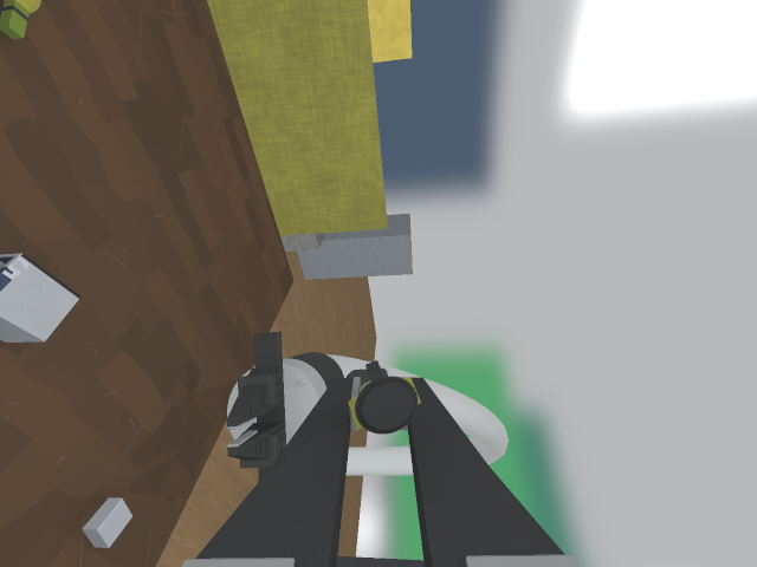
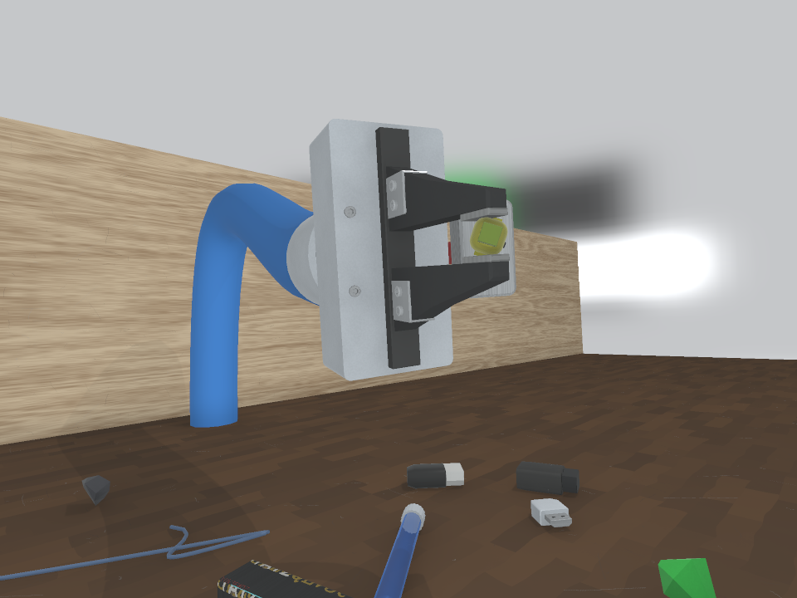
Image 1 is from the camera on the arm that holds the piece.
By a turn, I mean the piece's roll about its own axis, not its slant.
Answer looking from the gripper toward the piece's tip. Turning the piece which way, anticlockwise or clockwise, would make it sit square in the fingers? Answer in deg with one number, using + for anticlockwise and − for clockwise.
-21
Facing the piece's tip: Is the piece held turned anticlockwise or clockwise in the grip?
clockwise
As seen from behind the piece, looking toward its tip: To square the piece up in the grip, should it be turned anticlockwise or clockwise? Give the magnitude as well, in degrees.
clockwise, 21°
